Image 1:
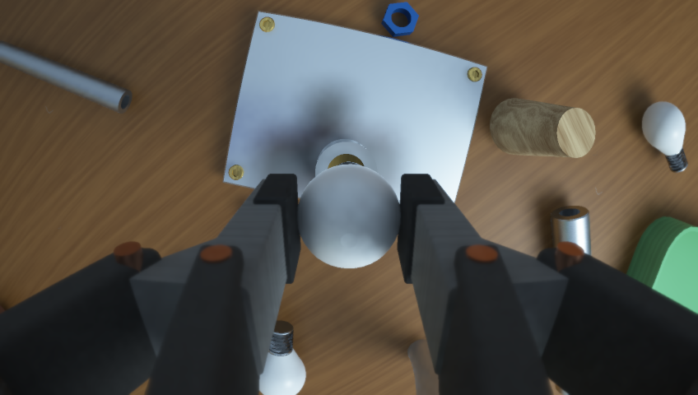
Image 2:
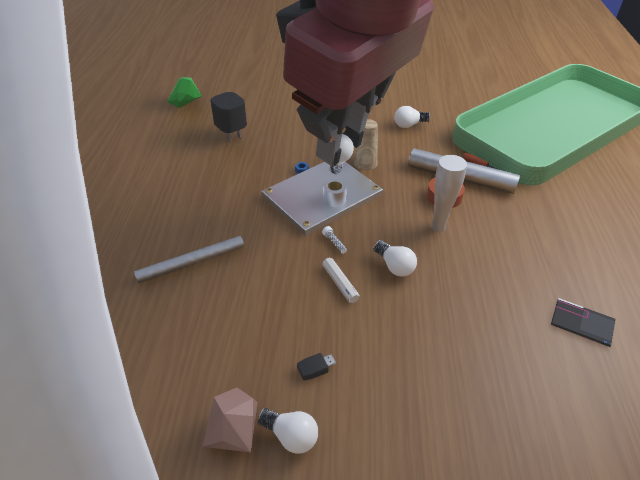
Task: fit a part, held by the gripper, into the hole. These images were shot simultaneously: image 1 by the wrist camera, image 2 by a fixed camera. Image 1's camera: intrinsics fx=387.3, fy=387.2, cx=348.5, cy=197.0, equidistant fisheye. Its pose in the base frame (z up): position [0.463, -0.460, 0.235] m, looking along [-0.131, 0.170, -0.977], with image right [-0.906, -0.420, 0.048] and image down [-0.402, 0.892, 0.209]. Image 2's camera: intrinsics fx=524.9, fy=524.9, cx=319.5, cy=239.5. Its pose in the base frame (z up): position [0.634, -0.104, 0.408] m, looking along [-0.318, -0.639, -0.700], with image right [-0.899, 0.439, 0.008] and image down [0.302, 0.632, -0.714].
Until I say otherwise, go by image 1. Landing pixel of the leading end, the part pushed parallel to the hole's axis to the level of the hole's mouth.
(346, 171)
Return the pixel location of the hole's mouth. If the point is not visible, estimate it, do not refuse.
(346, 172)
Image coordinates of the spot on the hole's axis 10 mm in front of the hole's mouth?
(347, 177)
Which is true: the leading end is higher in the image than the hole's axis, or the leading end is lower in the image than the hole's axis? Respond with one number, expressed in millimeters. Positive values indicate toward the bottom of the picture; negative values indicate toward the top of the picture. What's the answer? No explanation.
-0.7
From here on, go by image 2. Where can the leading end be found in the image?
(334, 170)
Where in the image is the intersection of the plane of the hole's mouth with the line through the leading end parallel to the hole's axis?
(334, 185)
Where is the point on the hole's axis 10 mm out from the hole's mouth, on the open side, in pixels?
(335, 177)
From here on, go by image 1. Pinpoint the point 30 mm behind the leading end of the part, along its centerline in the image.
(348, 222)
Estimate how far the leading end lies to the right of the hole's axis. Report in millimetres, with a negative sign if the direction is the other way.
0.0
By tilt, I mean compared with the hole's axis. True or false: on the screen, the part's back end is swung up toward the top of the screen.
False
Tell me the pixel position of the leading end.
(348, 179)
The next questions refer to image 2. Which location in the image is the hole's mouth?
(334, 185)
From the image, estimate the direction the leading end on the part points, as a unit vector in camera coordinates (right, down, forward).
[-0.11, 0.60, 0.79]
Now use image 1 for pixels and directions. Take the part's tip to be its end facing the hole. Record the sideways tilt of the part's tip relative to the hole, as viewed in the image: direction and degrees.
Right, 2.7°
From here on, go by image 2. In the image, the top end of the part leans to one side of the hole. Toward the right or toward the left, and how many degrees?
Toward the right, 6.3°
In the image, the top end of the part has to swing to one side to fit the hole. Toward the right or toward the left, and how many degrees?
Toward the left, 6.3°
